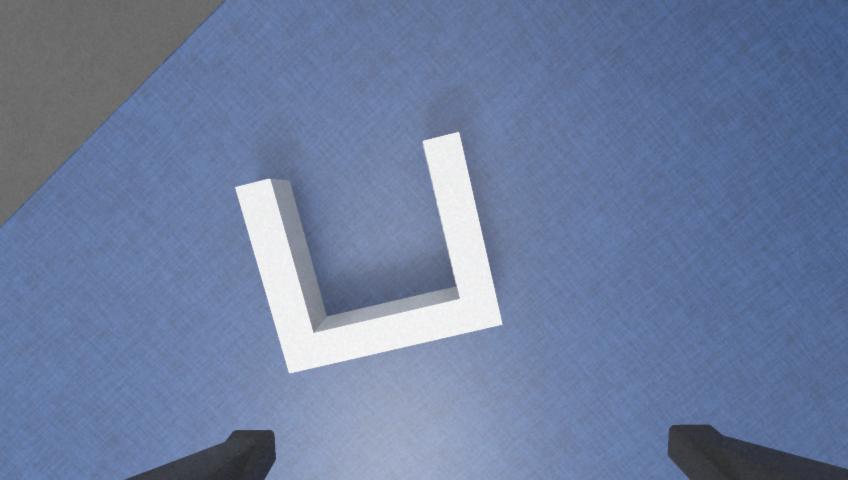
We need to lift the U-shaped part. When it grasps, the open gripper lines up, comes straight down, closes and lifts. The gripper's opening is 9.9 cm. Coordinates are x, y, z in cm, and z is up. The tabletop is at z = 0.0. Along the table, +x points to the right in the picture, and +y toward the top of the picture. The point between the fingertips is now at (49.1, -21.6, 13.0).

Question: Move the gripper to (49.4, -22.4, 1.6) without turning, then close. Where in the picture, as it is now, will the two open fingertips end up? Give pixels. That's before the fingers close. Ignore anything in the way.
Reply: (360, 327) and (546, 325)

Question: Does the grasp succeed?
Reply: No

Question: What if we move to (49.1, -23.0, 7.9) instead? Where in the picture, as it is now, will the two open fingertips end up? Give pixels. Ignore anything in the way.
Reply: (326, 397) and (586, 393)

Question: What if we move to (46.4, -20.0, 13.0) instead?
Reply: (165, 386) and (561, 381)
